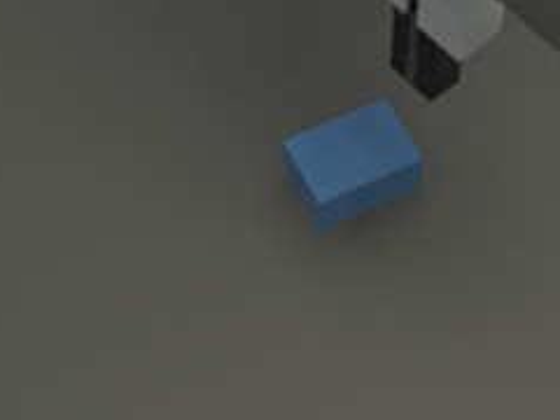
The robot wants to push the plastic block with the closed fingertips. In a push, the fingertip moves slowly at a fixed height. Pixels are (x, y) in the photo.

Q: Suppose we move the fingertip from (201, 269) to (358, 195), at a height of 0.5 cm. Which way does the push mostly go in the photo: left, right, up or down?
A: right

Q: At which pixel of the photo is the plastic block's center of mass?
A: (352, 164)

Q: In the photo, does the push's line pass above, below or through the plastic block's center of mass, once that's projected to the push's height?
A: Below it

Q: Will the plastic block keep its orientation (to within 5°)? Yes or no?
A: No
